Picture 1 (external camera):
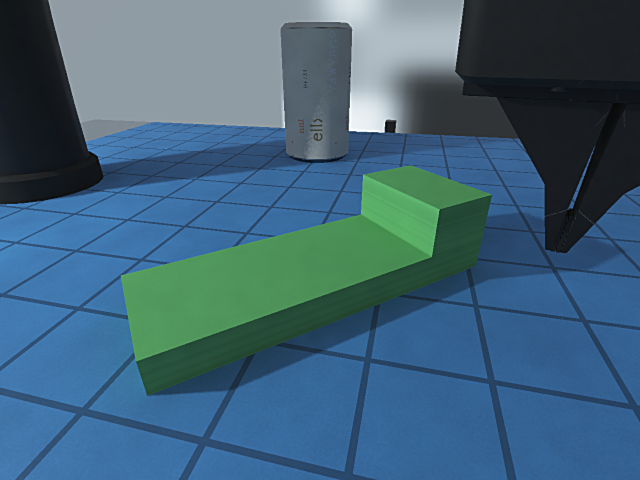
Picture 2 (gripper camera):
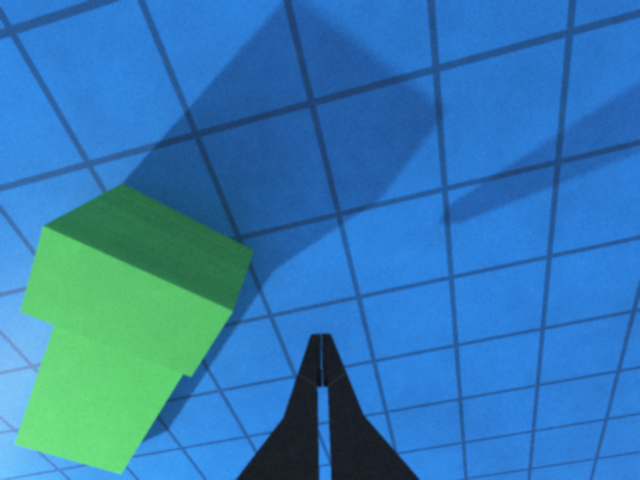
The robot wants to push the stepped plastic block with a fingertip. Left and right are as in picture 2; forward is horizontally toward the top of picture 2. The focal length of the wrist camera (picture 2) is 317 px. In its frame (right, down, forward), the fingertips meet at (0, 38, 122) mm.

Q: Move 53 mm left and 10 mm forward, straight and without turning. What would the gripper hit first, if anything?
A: The stepped plastic block

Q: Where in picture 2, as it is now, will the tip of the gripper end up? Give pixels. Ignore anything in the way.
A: (177, 318)
